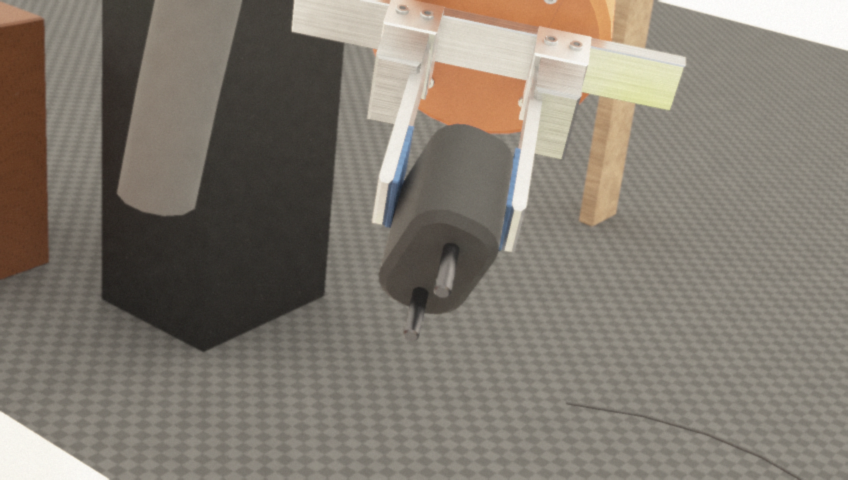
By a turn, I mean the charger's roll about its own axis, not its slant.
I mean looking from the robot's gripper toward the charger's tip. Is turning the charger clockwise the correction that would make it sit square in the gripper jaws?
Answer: Yes
